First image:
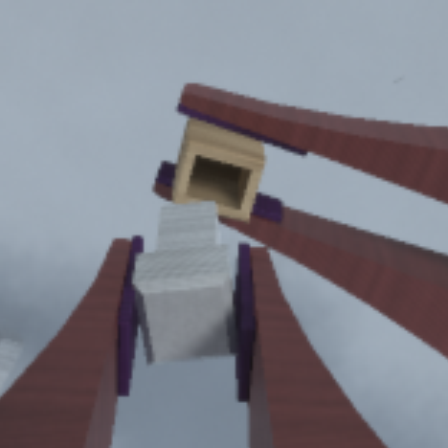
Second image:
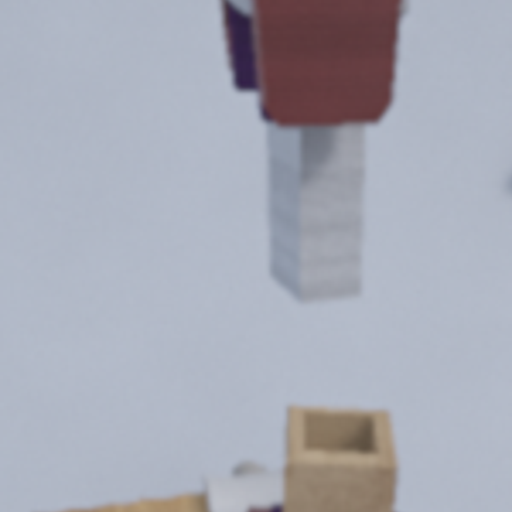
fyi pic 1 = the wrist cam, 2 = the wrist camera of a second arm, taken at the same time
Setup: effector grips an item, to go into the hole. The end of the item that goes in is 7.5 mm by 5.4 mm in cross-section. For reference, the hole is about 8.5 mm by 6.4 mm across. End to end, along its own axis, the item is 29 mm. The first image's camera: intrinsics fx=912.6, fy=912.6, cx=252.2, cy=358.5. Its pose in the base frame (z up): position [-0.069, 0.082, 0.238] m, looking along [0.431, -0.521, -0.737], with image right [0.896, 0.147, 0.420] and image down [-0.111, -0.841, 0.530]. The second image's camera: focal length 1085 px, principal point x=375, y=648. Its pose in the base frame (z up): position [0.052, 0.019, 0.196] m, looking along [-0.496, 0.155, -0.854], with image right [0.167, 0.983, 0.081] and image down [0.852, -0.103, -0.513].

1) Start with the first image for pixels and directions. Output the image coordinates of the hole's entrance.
x=218, y=182
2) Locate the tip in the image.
x=190, y=221
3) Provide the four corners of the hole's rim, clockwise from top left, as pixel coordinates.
x=195, y=154, x=252, y=169, x=240, y=210, x=184, y=195
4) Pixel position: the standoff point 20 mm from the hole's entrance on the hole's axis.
x=218, y=229
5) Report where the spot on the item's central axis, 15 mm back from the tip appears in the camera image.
x=189, y=268
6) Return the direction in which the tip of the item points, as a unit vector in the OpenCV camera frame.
[-0.05, -0.51, 0.86]
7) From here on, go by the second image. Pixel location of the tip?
x=314, y=286
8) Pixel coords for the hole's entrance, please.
x=340, y=431
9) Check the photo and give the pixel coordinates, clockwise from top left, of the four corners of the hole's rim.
x=304, y=411, x=373, y=414, x=378, y=454, x=304, y=450
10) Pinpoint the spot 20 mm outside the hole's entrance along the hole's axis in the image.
x=355, y=195
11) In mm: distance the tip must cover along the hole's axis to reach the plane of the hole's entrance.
11.7 mm
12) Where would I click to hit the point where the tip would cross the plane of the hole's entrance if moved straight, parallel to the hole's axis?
x=308, y=415
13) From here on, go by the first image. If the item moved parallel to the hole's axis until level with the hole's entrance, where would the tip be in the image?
x=192, y=195
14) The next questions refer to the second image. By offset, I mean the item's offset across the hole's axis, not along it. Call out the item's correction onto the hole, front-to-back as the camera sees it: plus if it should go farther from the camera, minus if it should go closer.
-3.1 mm
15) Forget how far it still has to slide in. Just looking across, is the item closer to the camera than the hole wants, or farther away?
farther away
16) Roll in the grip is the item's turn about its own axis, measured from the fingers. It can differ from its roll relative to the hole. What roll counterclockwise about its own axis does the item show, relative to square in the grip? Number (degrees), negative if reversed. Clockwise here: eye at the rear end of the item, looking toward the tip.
+10
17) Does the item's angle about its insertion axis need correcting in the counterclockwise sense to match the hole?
No.
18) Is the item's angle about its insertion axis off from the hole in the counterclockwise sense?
Yes.
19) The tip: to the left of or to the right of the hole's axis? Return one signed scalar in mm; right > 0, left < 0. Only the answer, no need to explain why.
-2.9
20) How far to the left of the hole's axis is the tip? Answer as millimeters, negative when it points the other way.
+2.9
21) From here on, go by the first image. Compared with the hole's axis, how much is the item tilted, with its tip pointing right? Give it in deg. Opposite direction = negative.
-1
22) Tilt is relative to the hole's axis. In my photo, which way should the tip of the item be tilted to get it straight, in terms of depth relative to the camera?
Away from the camera
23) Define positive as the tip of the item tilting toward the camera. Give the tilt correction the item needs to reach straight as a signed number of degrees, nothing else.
-3
